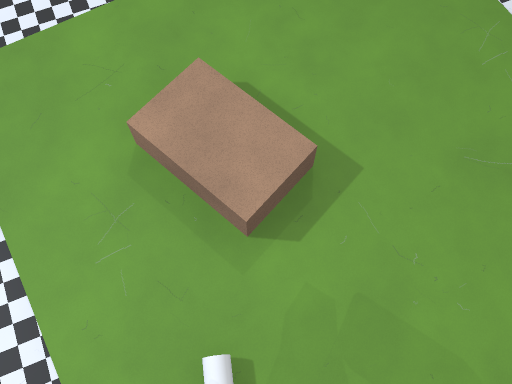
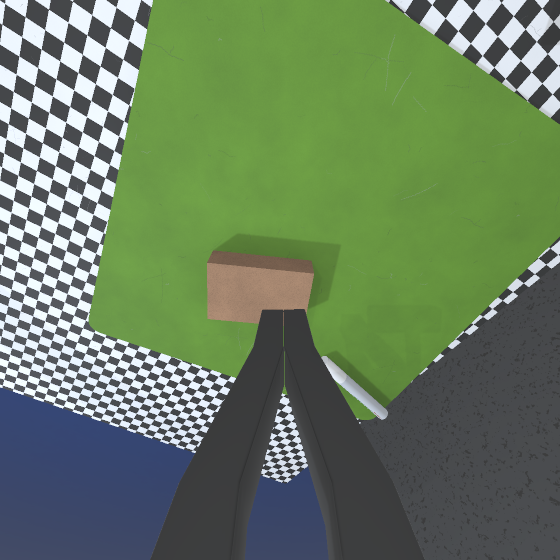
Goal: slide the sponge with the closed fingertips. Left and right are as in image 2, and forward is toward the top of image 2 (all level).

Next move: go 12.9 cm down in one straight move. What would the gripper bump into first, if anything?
Nothing
